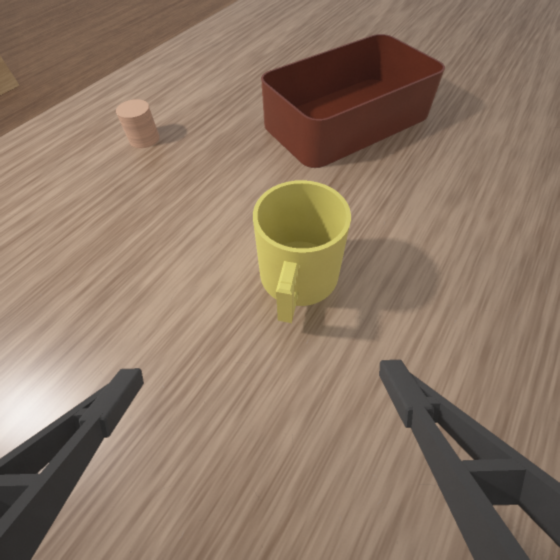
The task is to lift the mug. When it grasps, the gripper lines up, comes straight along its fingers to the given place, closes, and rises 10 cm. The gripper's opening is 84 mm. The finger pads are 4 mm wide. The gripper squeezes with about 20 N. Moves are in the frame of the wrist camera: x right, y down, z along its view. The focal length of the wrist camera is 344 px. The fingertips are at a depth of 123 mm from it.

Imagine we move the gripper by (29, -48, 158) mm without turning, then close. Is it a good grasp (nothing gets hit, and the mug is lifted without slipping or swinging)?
Yes

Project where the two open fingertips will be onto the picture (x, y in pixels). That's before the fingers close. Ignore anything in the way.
(256, 263) and (359, 259)

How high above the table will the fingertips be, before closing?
53 mm

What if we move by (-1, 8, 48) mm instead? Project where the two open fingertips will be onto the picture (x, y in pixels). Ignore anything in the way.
(179, 365) and (349, 359)

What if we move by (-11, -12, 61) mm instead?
(167, 322) and (325, 317)
